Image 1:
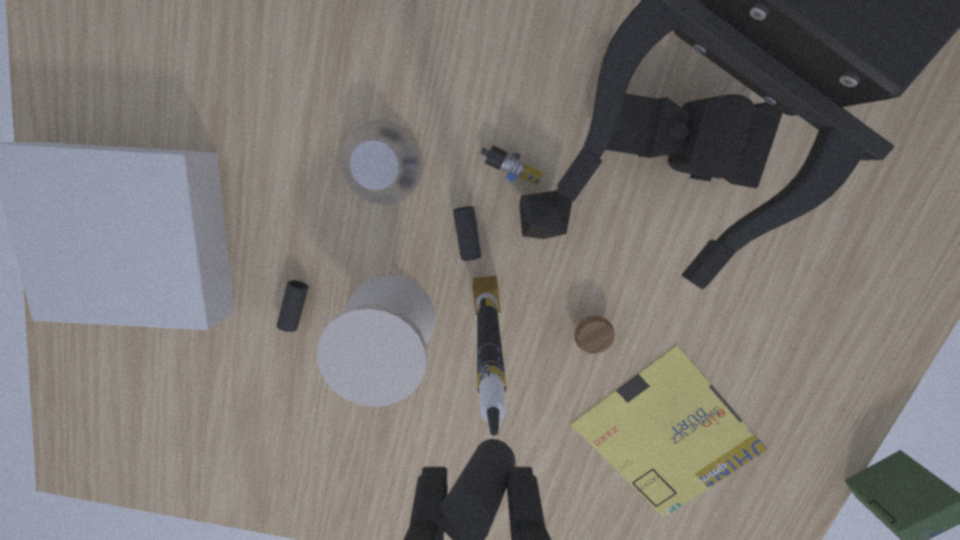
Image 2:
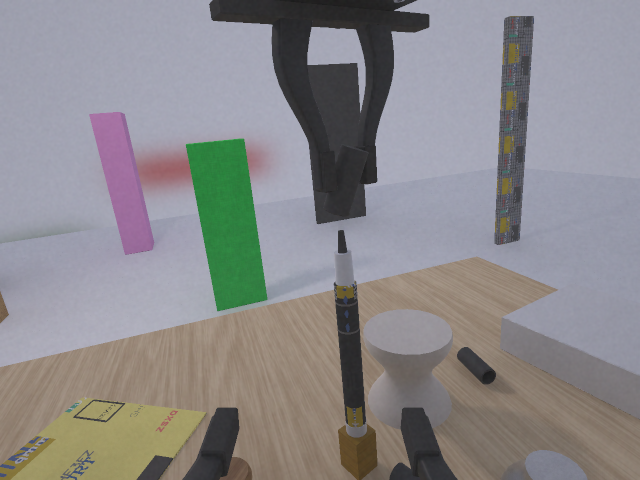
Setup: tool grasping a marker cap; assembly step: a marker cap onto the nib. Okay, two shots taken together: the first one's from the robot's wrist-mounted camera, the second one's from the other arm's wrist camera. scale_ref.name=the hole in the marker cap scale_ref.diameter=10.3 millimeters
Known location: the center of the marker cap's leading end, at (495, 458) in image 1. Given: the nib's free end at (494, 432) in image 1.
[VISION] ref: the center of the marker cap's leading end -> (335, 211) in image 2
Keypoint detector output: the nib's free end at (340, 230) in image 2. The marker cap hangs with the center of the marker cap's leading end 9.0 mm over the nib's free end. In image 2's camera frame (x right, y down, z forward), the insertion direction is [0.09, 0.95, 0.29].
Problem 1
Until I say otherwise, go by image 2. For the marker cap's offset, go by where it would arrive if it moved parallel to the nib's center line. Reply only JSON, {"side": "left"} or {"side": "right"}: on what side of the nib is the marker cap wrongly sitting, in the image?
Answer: {"side": "left"}
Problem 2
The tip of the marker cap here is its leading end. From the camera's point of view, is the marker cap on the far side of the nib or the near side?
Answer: The far side
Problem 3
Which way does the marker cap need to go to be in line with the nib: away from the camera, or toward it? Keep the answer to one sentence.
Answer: It needs to go toward the camera.
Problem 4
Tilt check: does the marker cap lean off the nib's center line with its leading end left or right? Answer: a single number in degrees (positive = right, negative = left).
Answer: -21
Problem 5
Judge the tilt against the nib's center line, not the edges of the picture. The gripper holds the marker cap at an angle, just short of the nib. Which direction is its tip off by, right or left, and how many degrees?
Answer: Left, 21 degrees
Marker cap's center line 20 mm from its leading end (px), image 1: (476, 494)
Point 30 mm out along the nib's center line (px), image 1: (498, 506)
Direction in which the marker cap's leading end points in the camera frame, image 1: [0.28, -0.07, 0.96]
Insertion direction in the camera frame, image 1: [0.00, -0.29, 0.96]
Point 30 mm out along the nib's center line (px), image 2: (336, 167)
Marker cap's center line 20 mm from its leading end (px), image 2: (348, 171)
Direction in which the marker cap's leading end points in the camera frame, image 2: [-0.27, 0.91, 0.31]
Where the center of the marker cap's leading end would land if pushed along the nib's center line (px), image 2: (337, 229)
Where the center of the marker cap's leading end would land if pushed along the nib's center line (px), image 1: (494, 439)
